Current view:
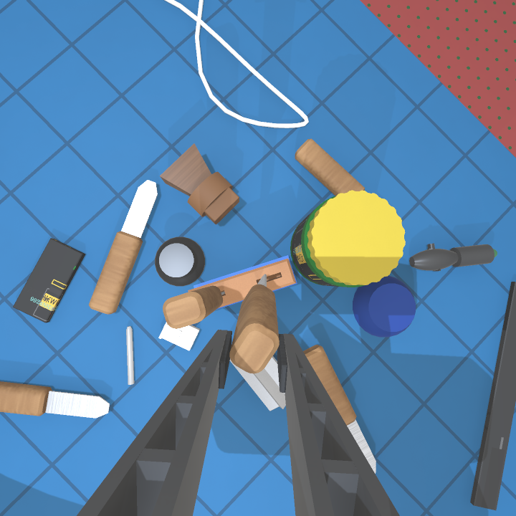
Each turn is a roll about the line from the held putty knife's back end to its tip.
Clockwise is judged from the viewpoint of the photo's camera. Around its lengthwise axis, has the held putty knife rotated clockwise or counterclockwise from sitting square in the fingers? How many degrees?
clockwise, 28.5°
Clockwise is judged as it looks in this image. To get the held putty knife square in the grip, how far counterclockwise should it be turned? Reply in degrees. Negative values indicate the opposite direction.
28.5
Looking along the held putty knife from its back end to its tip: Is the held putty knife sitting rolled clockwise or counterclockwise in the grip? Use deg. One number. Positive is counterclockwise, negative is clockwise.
-28.5
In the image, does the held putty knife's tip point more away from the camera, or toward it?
away
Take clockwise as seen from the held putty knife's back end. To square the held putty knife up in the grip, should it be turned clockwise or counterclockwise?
counterclockwise
